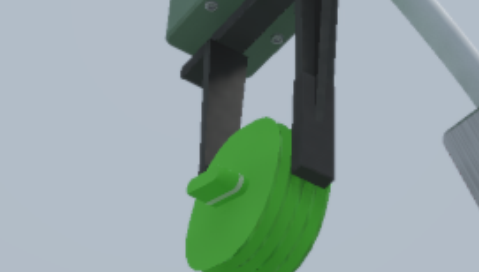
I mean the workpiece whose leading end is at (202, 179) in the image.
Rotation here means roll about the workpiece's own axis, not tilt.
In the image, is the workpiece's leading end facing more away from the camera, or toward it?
Toward
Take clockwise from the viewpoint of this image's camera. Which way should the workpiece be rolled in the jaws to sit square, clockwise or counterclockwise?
Counterclockwise
